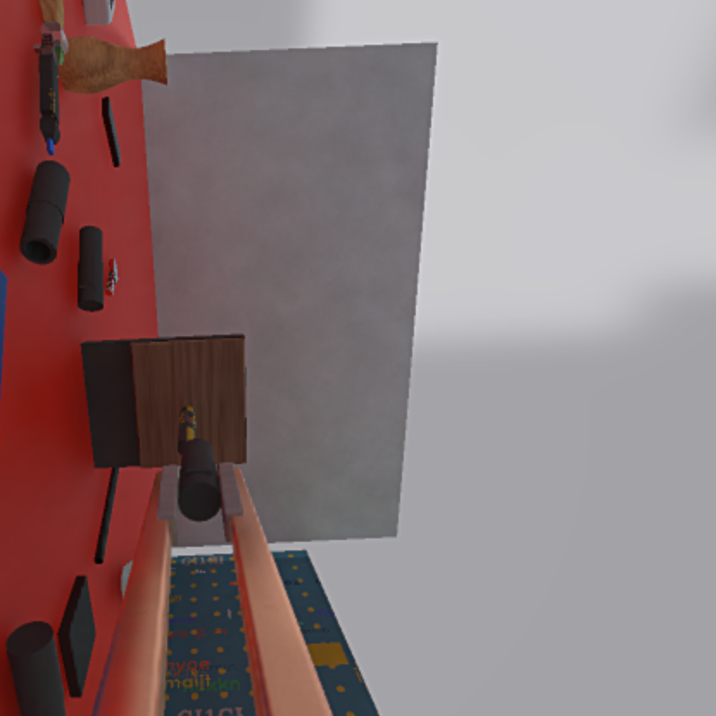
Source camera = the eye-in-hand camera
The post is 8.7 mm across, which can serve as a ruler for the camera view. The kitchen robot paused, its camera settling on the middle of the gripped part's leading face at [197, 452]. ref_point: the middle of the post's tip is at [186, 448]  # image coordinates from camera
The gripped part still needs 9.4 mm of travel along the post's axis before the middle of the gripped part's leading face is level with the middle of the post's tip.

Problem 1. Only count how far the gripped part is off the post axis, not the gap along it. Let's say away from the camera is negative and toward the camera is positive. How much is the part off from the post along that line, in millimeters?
+1.4 mm
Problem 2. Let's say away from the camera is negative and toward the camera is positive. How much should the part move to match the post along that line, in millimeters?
-1.4 mm
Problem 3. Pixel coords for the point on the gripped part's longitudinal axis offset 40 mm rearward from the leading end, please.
[199, 492]
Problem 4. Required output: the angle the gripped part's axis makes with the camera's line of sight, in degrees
20°
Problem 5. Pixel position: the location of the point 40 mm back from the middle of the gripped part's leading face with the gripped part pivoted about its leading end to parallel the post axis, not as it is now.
[199, 492]
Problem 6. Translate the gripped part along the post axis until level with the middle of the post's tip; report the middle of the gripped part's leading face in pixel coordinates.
[197, 445]
